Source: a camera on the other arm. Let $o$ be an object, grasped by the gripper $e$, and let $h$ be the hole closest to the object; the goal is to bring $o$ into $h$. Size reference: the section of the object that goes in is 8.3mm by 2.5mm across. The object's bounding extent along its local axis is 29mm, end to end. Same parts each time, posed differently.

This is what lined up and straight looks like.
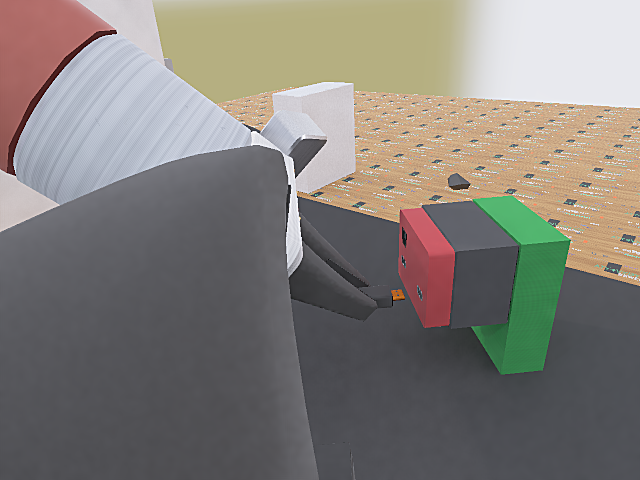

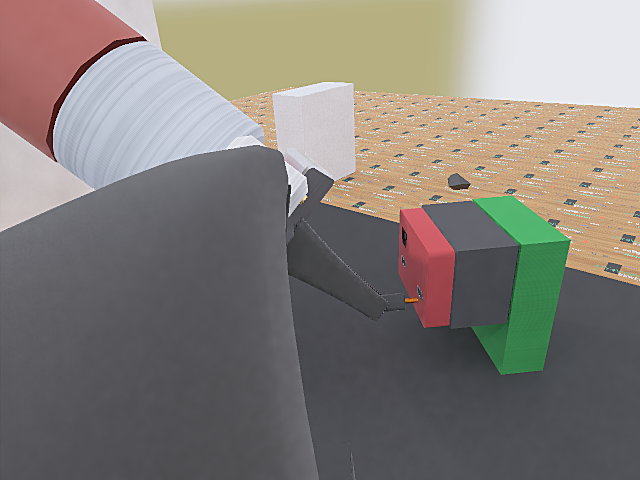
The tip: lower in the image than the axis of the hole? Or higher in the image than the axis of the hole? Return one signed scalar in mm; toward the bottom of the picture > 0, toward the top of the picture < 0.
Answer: +3
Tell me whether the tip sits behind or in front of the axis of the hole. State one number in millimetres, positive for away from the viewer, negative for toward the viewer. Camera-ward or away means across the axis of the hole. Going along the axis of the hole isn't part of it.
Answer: -10
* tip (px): (415, 299)
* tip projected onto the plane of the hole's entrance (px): (425, 298)
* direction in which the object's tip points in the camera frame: [0.99, -0.09, 0.04]

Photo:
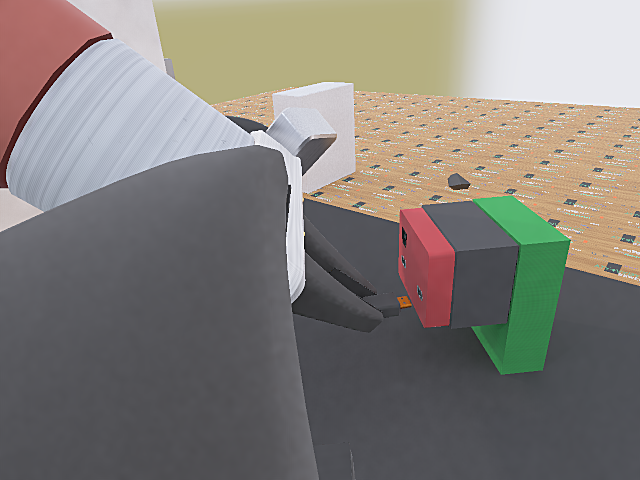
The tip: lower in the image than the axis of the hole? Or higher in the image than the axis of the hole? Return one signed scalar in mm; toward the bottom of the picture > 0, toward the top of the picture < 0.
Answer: +4
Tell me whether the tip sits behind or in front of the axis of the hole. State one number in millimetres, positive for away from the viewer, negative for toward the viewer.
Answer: -4
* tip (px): (408, 301)
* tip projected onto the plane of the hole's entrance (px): (422, 300)
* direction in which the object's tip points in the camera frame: [0.98, -0.14, 0.14]
